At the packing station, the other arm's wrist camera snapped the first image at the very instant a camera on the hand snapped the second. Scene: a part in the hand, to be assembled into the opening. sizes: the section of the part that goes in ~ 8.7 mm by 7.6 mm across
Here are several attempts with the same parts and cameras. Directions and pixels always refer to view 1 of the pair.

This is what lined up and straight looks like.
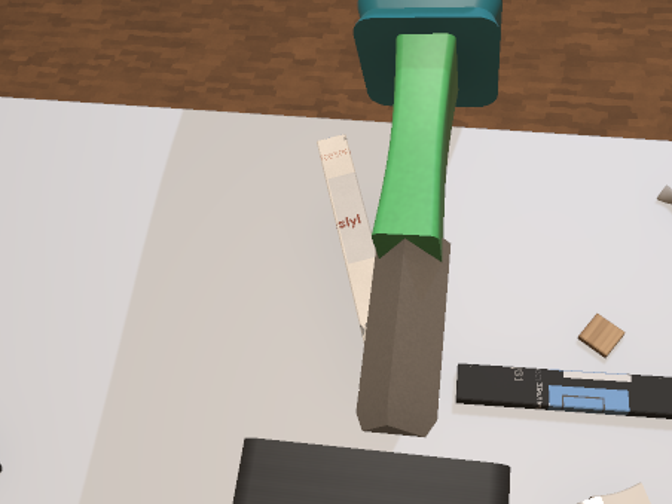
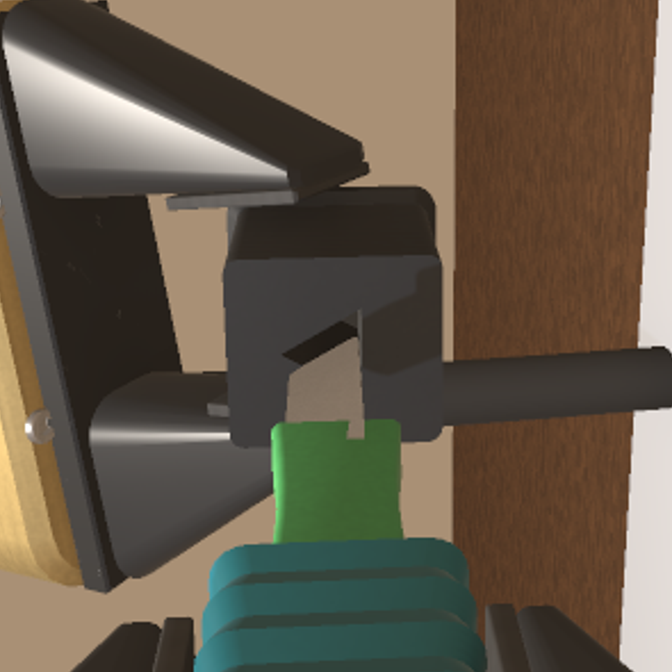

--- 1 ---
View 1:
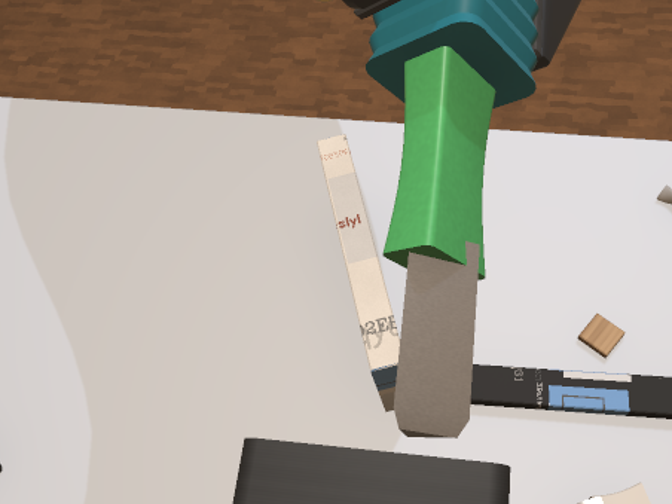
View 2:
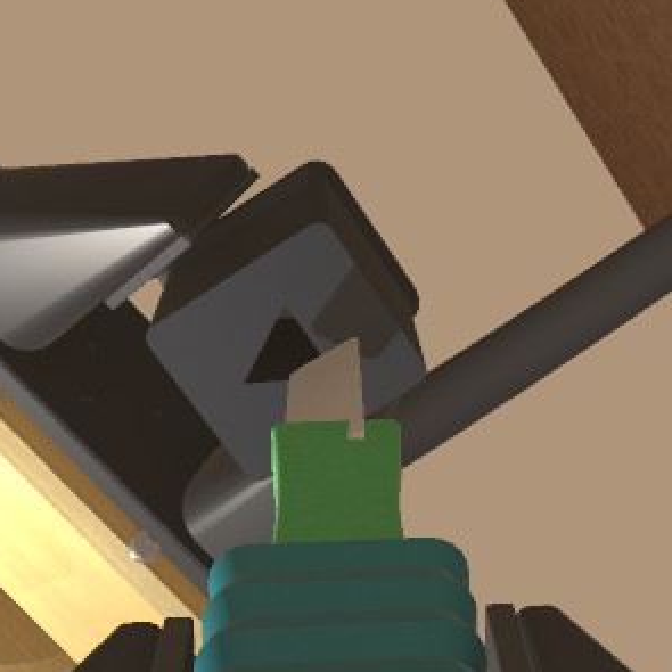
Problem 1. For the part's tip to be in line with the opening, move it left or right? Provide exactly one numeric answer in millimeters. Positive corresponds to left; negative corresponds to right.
3.1
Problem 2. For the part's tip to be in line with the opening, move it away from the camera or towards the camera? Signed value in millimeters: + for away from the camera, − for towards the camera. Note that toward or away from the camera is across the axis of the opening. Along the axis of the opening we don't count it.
-4.3
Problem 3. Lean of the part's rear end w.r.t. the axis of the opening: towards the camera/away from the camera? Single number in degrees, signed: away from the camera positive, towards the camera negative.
-2
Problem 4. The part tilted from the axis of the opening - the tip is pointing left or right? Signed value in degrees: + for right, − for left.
0
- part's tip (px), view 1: [420, 434]
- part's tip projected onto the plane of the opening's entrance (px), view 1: [417, 473]
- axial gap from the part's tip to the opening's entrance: 4.0 mm

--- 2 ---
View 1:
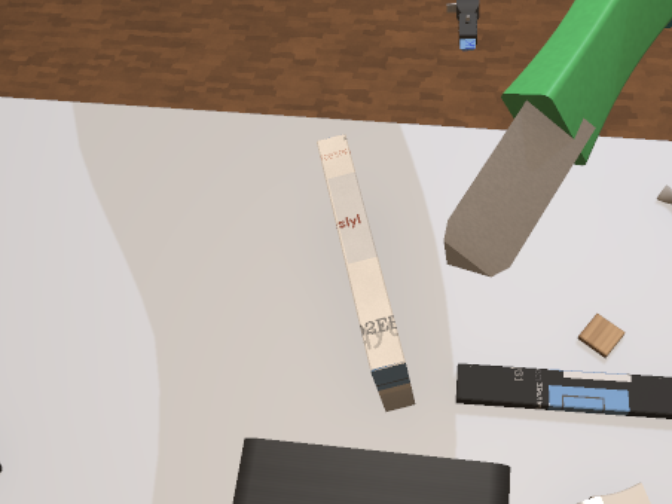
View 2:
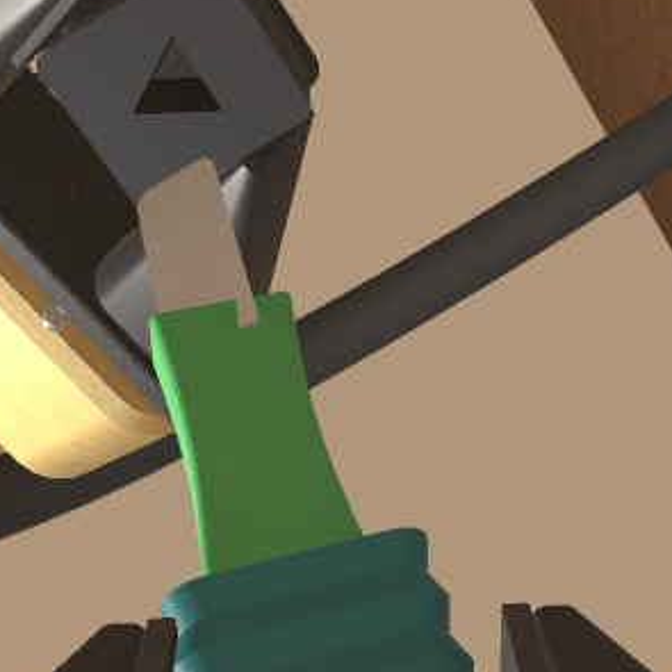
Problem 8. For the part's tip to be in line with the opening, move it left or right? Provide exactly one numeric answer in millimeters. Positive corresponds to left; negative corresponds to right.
5.7
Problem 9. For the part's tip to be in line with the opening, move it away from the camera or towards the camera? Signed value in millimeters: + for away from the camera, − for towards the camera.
0.4
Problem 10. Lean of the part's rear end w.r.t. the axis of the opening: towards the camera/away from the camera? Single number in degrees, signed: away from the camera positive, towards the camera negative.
-3
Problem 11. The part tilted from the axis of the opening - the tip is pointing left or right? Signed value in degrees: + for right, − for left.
-27
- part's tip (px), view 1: [460, 261]
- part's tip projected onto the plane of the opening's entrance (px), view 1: [445, 472]
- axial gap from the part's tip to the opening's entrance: 22.5 mm
